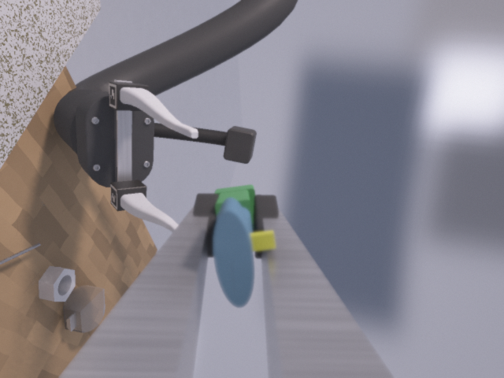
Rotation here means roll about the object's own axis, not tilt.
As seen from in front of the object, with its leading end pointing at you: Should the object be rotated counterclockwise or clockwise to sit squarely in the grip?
Counterclockwise
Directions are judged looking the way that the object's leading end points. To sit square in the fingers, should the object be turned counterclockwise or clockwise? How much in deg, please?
9.0° clockwise
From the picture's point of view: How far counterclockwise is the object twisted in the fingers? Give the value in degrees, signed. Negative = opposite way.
9.0
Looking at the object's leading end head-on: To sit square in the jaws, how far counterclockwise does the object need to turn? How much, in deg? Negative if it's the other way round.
9.0
